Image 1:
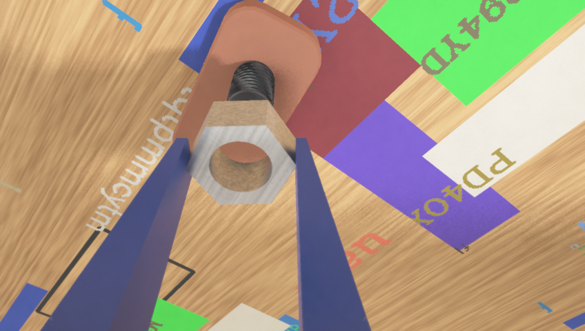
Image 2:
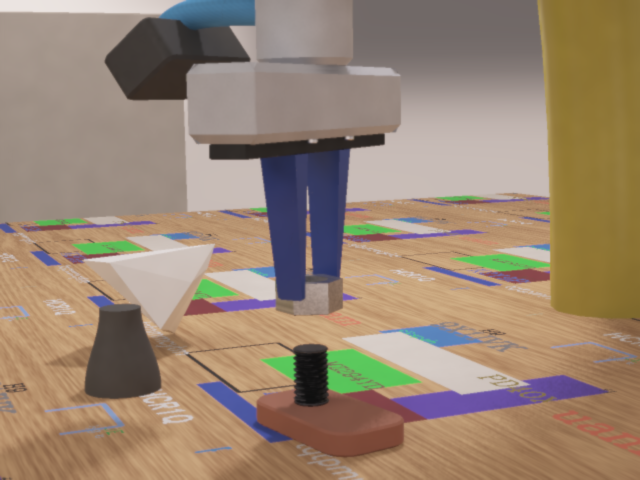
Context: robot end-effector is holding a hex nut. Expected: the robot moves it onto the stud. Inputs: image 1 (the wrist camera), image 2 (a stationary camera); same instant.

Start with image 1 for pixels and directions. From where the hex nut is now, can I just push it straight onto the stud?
Yes. It's lined up and straight, so slide it straight on.
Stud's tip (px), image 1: (248, 112)
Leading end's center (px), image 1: (245, 139)
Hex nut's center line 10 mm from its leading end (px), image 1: (242, 159)
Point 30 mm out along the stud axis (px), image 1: (240, 167)
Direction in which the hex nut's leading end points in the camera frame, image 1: [0.00, -0.59, 0.81]
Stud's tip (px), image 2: (310, 347)
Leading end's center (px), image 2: (309, 309)
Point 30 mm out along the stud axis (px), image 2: (309, 279)
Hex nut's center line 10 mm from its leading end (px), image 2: (309, 287)
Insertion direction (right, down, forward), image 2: [0.02, 0.99, 0.13]
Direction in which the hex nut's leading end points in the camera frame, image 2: [0.02, 0.99, 0.13]
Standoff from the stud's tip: 17 mm
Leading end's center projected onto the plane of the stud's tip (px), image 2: (310, 347)
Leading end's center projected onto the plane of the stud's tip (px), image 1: (249, 111)
